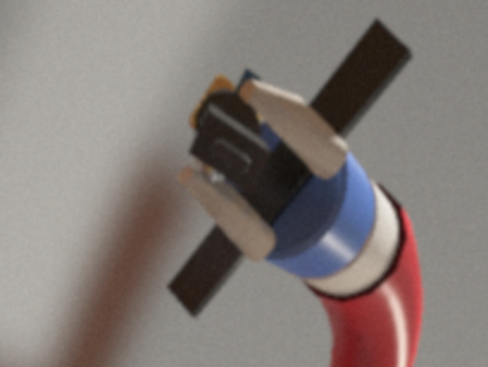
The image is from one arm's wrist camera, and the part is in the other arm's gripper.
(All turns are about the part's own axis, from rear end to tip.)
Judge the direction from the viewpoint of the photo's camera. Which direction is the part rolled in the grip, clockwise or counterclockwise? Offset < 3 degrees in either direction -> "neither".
counterclockwise
